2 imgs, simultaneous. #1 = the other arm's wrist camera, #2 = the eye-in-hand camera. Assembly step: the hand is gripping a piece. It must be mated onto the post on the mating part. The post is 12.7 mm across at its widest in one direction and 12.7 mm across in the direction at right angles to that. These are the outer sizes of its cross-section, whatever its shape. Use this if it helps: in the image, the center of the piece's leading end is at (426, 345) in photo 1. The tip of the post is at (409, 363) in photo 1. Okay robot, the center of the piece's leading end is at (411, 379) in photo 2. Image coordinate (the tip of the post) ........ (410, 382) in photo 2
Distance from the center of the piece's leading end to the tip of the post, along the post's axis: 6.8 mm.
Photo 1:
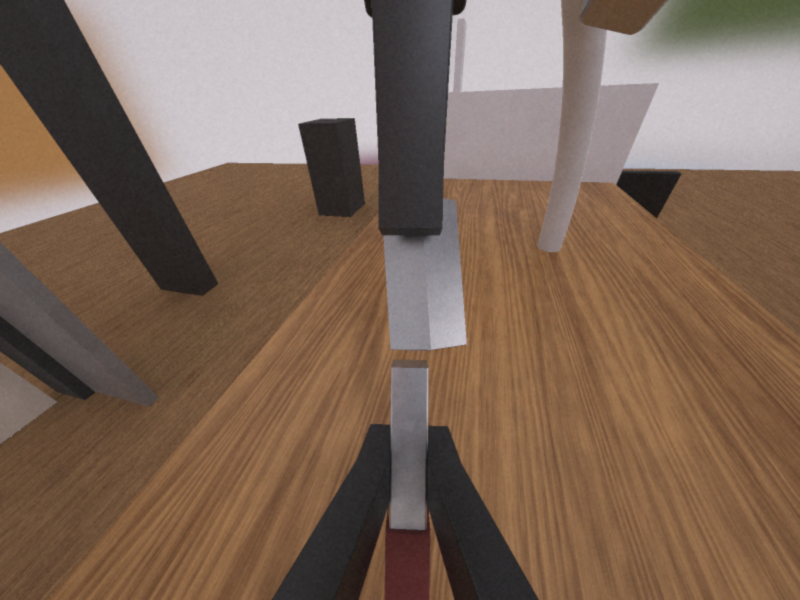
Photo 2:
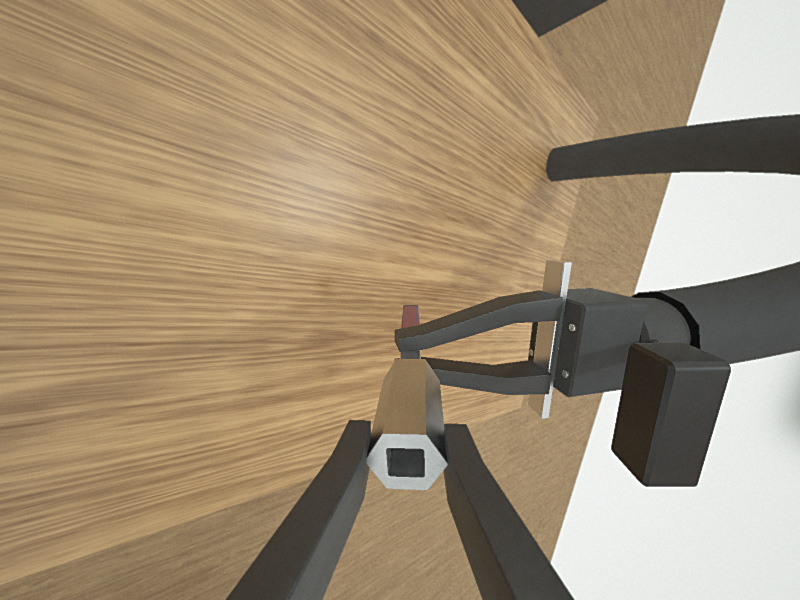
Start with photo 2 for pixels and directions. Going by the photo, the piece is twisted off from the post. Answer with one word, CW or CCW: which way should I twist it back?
CW

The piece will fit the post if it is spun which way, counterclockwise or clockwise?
clockwise

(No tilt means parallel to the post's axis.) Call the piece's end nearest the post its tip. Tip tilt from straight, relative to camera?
5° toward the camera.

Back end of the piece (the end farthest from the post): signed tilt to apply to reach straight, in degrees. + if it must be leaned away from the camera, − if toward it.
-5°

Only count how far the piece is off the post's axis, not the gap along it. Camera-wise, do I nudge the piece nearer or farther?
farther

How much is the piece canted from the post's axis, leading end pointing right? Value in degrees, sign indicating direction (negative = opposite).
2

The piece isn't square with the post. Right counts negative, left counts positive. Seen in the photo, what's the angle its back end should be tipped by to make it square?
-2°

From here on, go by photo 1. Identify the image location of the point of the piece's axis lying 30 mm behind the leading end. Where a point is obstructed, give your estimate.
(420, 260)

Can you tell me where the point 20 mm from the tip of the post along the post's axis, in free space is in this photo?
(410, 307)

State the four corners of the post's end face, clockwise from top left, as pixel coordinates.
(393, 359), (426, 360), (428, 368), (390, 367)

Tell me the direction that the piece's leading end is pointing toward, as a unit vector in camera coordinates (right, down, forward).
[0.06, 1.00, -0.04]

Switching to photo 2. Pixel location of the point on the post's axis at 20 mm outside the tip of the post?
(409, 405)

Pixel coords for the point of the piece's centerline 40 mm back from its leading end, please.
(407, 443)

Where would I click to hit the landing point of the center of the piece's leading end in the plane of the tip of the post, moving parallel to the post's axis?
(411, 373)

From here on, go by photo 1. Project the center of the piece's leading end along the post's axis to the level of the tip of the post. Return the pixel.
(426, 364)
